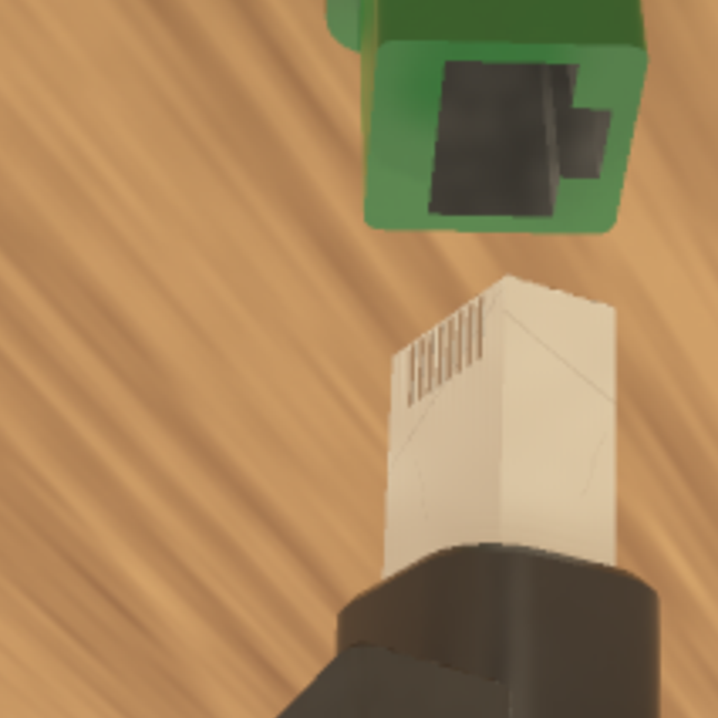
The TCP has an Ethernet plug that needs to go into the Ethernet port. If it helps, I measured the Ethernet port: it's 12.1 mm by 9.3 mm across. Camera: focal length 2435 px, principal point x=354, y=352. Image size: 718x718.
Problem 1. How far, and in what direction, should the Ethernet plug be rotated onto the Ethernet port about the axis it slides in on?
26 degrees counterclockwise

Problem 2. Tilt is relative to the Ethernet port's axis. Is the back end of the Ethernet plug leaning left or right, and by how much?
Left, 5°

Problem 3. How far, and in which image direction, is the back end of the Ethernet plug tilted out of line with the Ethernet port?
5° to the left

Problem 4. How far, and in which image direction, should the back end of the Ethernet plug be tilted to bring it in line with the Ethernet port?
5° to the right

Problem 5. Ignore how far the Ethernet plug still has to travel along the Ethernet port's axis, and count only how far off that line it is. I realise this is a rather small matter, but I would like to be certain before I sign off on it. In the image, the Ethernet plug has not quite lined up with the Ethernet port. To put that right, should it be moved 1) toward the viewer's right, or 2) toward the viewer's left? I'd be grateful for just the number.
1

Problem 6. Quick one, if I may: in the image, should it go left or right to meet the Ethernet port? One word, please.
right

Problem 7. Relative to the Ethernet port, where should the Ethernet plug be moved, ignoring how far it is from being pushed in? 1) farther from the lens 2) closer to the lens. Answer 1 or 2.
2

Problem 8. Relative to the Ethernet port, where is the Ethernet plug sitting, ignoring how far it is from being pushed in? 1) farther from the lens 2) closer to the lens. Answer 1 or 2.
1

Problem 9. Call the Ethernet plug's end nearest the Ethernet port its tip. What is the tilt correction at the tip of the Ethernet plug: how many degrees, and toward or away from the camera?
13° away from the camera
